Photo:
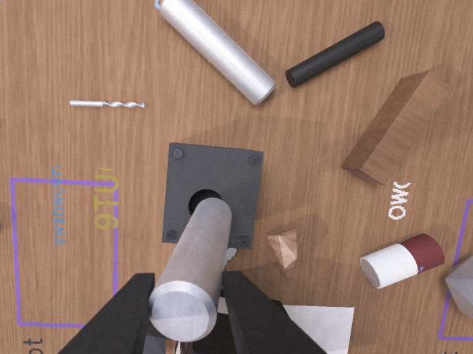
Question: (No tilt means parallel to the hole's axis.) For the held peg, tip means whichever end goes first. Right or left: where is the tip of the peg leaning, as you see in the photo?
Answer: right

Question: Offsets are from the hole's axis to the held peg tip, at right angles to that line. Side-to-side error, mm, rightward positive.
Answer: 3.2 mm

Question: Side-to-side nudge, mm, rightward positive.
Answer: -3.2 mm

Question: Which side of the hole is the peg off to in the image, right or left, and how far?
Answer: Right, 3.2 mm

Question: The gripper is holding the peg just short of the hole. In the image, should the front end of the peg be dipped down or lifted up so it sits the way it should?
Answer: down

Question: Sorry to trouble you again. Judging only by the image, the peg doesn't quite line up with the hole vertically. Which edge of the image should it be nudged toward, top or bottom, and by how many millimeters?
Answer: Top, 1.7 mm

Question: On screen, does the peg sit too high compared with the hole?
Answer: No

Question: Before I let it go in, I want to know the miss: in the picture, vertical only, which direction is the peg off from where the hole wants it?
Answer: Down
